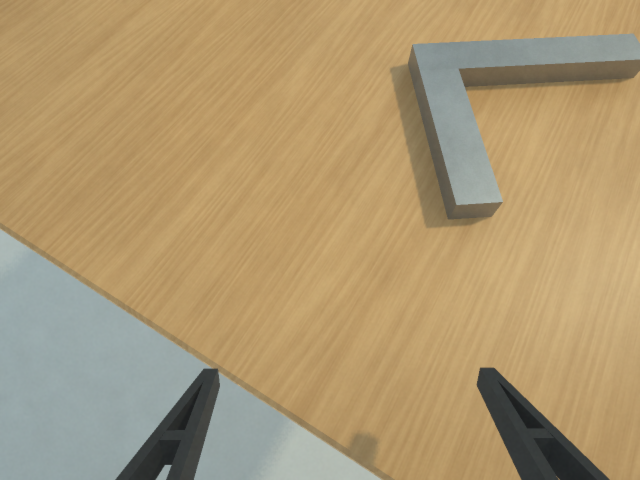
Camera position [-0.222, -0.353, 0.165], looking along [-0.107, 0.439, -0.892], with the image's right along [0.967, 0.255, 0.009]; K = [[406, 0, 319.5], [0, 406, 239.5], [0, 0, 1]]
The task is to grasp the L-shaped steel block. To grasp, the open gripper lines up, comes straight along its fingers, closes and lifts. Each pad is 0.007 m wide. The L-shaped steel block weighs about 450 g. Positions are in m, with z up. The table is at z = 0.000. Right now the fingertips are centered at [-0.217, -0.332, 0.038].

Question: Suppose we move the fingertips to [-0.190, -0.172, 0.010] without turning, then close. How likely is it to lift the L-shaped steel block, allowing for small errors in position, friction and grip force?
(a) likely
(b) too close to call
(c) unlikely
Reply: a

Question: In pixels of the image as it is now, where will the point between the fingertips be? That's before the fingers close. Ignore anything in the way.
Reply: [462, 91]

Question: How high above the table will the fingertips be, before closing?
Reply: 0.010 m

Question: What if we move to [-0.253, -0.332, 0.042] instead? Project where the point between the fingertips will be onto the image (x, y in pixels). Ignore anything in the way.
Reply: [233, 342]

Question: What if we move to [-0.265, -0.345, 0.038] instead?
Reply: [182, 376]

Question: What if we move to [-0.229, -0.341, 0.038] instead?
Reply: [303, 393]

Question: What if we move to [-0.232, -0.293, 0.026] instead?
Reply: [330, 264]

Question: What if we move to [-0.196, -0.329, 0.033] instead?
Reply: [417, 384]

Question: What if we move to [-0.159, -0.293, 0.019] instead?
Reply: [520, 317]

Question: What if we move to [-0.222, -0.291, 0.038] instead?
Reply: [359, 252]
